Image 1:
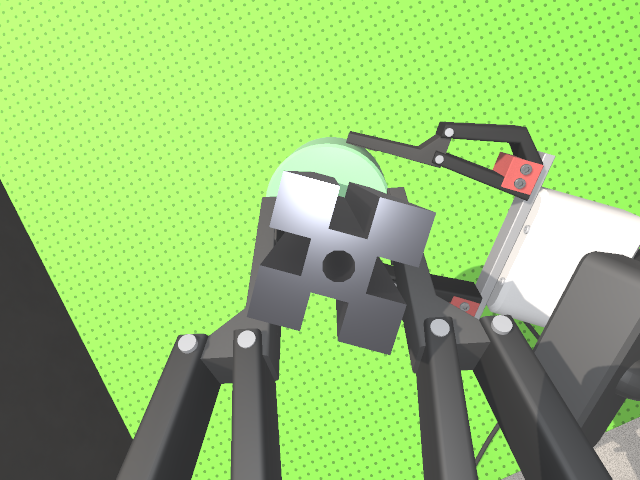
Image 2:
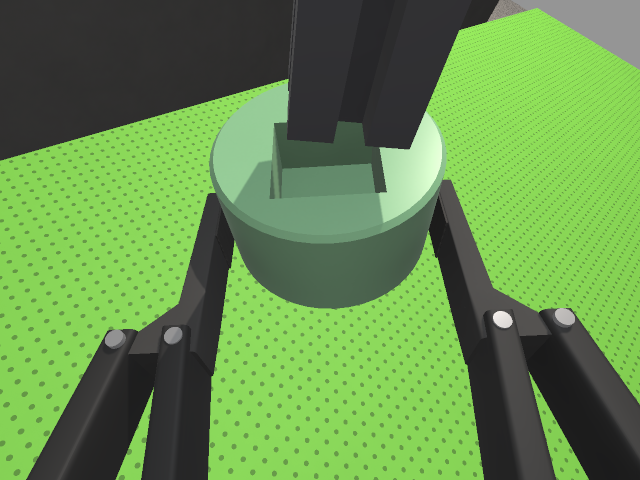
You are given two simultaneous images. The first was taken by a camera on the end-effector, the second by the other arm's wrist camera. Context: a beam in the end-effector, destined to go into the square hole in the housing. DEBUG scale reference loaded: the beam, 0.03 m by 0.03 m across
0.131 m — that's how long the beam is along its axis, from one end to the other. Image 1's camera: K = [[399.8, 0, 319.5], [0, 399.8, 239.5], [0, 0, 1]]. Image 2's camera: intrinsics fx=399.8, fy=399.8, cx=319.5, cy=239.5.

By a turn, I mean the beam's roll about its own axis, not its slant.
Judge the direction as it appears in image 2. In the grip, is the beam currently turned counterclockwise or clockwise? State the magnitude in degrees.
19° clockwise
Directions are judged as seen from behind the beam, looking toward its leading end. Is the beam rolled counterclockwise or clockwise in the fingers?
clockwise
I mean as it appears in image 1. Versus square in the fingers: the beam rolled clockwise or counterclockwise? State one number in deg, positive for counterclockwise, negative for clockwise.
-19
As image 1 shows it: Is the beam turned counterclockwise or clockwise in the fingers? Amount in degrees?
19° clockwise
